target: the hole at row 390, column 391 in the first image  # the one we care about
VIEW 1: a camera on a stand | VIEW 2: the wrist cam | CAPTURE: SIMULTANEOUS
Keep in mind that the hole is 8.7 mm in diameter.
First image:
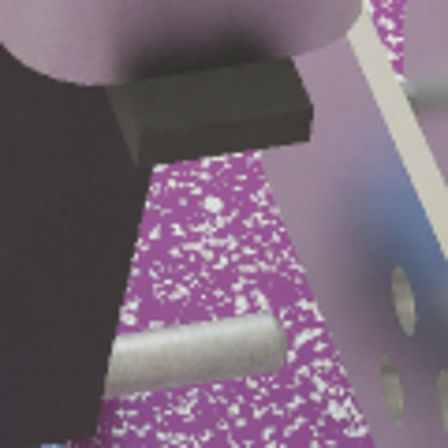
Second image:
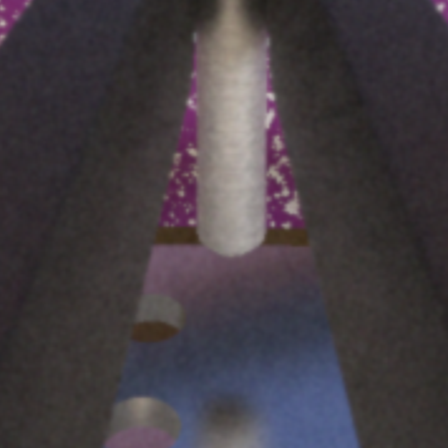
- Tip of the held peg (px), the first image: (281, 339)
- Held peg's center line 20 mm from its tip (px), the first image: (132, 364)
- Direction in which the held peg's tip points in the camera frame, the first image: [0.98, -0.13, 0.15]
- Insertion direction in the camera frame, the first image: [0.98, -0.14, 0.13]
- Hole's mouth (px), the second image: (150, 317)
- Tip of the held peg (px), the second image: (231, 242)
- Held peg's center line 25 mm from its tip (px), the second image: (231, 46)
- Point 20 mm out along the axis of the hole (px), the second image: (149, 170)
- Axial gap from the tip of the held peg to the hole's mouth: 12 mm
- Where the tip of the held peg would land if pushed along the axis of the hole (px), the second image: (230, 329)
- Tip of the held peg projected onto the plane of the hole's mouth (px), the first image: (369, 324)
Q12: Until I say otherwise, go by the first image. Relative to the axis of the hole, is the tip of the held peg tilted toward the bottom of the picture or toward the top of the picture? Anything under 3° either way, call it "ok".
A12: ok
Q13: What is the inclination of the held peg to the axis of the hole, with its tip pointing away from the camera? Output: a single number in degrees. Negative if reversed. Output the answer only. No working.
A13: 1.1
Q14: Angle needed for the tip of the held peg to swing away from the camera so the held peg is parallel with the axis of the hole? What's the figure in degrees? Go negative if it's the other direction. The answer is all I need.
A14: -1.1
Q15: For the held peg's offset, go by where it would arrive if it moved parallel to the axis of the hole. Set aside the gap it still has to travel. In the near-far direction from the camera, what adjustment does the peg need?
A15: Move it nearer the camera.
